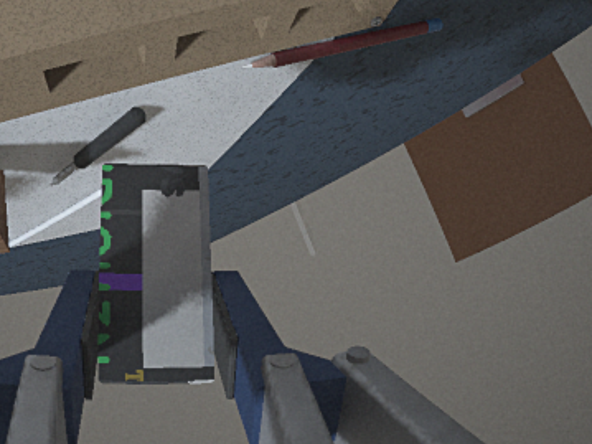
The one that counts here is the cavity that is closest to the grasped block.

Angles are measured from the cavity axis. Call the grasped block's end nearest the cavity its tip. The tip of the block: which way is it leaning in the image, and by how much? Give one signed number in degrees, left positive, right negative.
-18°
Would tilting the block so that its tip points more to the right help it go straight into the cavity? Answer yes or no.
no
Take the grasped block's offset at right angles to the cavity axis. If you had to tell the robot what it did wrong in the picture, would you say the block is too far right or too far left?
I'd say it's too far right.
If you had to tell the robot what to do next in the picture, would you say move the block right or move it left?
I'd say move it left.
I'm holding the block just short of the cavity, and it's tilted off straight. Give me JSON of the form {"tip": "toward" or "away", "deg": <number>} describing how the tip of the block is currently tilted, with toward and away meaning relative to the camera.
{"tip": "away", "deg": 3}
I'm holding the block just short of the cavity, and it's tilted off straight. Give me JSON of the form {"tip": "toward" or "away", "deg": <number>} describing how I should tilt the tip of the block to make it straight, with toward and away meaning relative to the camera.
{"tip": "toward", "deg": 3}
